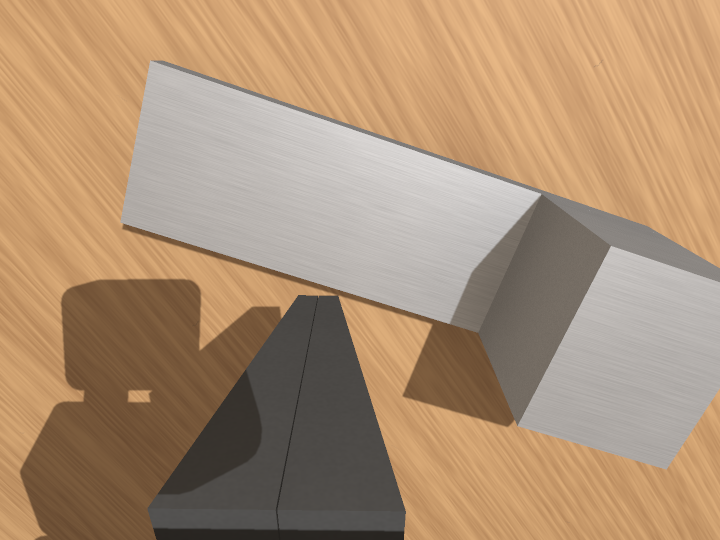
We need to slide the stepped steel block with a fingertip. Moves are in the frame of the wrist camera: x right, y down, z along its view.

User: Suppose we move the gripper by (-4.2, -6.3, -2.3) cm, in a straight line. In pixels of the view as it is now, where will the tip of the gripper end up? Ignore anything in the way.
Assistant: (95, 6)

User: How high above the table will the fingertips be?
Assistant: 5.3 cm

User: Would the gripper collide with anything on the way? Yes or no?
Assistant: No

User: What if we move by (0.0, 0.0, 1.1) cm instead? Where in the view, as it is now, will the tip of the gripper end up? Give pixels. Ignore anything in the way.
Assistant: (322, 313)

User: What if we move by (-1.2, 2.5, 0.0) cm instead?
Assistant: (267, 421)
